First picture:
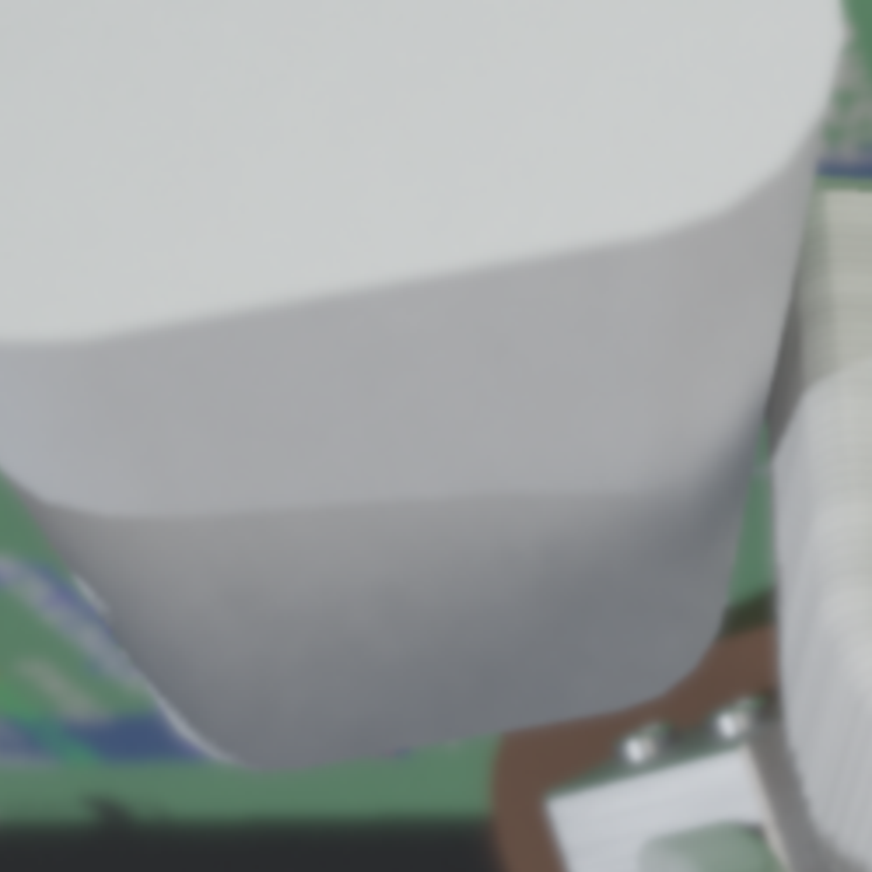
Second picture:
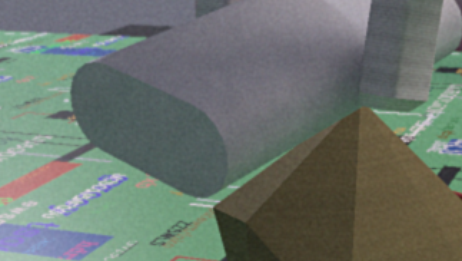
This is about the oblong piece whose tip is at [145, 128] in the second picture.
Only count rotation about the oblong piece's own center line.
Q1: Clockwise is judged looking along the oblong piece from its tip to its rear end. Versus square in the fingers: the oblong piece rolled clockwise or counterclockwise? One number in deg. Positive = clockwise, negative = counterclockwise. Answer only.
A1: +13.6
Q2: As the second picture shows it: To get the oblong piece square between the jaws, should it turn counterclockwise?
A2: yes
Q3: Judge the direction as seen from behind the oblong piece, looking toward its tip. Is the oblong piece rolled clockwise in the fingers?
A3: no
